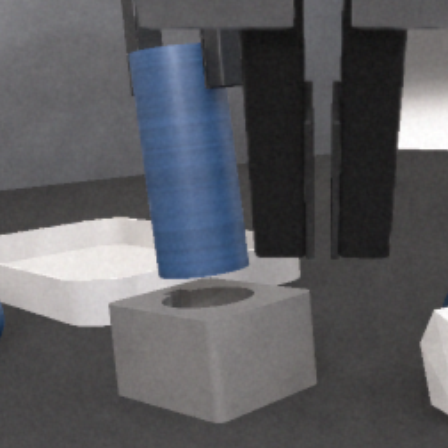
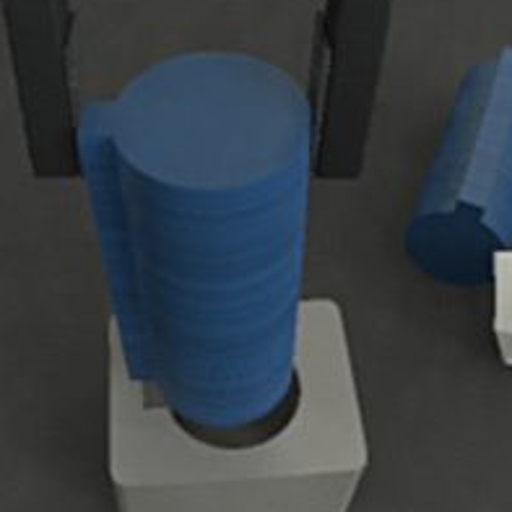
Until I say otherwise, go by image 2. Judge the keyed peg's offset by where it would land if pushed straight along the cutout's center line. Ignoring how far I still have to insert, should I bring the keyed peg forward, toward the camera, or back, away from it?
I should bring it forward.
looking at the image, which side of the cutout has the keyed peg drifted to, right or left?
left
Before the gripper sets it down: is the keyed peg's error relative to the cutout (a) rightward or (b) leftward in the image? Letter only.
b
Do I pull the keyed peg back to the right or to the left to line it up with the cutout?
right
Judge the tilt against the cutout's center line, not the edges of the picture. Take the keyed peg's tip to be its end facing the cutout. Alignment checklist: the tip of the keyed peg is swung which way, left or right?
right
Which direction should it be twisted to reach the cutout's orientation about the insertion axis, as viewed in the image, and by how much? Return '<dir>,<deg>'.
counterclockwise,3.9
